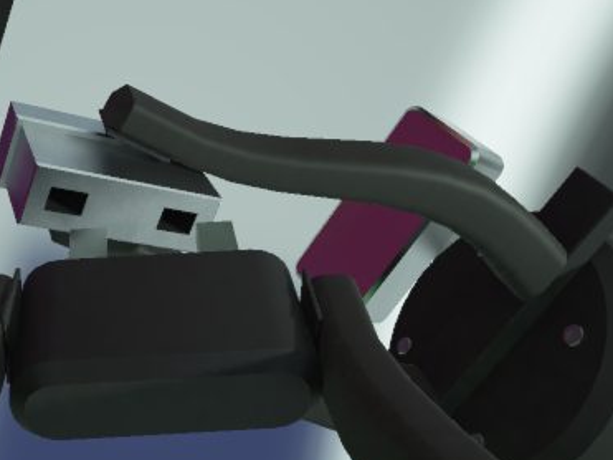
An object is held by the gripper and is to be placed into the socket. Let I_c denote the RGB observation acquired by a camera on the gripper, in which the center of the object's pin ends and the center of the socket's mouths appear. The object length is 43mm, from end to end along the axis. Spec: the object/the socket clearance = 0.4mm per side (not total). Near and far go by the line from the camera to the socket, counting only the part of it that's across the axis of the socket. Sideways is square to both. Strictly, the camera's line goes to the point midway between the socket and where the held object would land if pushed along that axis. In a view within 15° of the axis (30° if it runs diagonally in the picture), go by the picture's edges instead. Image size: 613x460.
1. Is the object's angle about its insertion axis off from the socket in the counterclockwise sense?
Yes.
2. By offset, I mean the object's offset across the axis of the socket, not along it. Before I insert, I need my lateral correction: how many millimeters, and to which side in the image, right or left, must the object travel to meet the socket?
2.7 mm, left
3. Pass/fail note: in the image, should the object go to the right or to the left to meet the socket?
To the left
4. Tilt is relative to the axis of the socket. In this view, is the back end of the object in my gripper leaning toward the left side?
Yes
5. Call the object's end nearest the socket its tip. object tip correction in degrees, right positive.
-12
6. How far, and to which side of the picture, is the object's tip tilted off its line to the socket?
12° to the right
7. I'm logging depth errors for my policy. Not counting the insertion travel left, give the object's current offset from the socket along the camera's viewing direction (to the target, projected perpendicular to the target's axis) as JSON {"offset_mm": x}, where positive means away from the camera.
{"offset_mm": 1.8}
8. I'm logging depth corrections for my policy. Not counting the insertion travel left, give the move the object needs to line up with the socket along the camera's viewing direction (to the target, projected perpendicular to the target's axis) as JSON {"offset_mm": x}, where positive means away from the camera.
{"offset_mm": -1.8}
